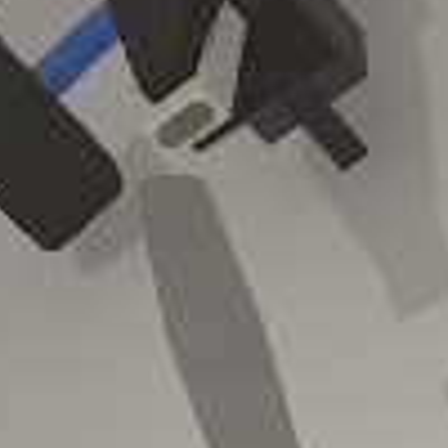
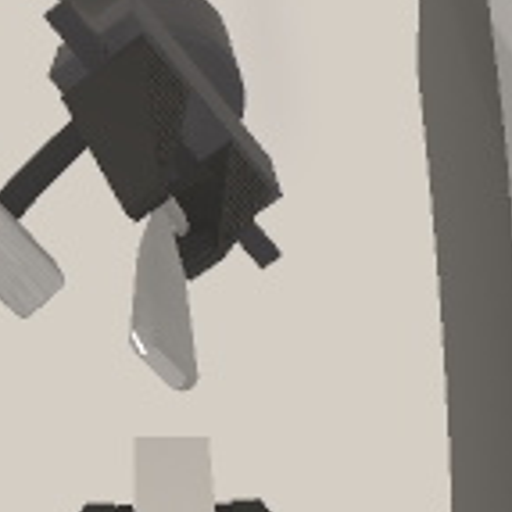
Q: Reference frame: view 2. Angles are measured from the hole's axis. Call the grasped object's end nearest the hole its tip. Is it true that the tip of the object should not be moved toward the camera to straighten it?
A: Yes
